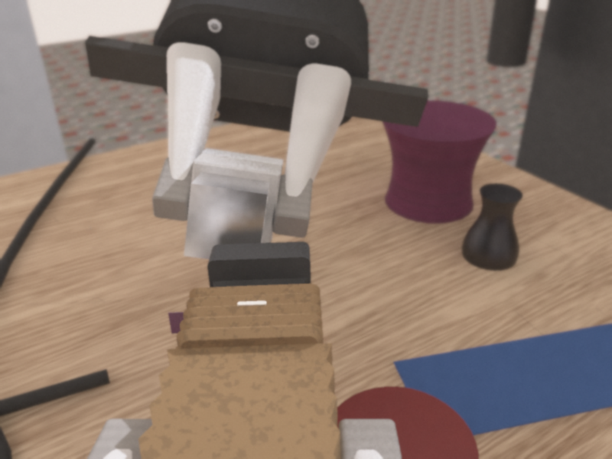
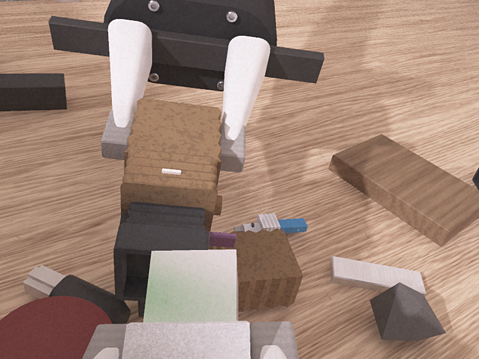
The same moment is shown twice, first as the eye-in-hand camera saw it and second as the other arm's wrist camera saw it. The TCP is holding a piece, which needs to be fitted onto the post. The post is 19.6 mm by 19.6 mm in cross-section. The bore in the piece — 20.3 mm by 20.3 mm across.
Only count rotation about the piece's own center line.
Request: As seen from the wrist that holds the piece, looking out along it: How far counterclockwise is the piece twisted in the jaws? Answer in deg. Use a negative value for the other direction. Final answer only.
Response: +1
